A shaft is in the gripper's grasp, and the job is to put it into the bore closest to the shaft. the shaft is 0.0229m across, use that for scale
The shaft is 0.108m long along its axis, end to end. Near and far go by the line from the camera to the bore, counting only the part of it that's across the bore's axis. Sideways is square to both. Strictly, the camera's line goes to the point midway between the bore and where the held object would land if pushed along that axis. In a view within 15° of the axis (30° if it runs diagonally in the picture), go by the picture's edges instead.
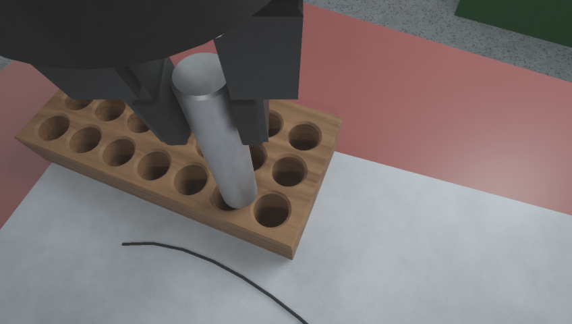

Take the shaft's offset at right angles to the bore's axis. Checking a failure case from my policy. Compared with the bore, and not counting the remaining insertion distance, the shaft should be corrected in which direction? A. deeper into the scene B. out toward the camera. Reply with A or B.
A

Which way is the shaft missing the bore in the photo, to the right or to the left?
It's missing it to the right.

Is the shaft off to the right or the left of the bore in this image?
The right

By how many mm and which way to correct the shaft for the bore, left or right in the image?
6.8 mm left

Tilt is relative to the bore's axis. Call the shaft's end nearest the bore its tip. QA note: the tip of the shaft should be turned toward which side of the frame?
Right

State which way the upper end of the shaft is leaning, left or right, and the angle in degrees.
Right, 1.5 degrees

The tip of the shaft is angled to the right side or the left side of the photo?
It is angled to the left side.
